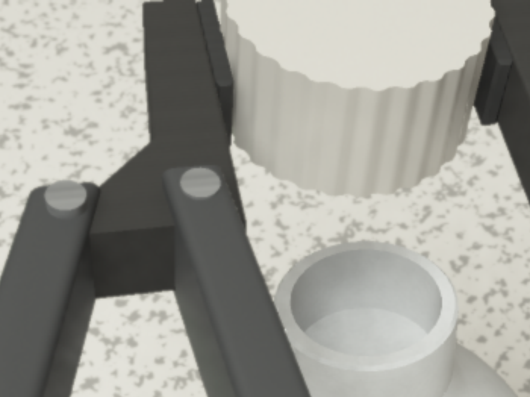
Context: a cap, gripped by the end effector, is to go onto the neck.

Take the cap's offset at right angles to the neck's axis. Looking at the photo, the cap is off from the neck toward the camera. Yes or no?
No

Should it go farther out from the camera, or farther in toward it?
Farther in toward the camera, 6.0 mm.

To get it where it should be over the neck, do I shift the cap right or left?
right

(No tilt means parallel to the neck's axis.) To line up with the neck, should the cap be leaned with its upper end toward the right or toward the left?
Its upper end should be leaned toward the left.

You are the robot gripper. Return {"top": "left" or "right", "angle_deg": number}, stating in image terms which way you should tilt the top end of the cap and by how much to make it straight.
{"top": "left", "angle_deg": 5.9}

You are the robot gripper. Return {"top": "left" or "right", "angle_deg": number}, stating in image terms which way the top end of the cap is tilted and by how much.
{"top": "right", "angle_deg": 5.9}

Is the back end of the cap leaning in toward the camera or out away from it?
toward
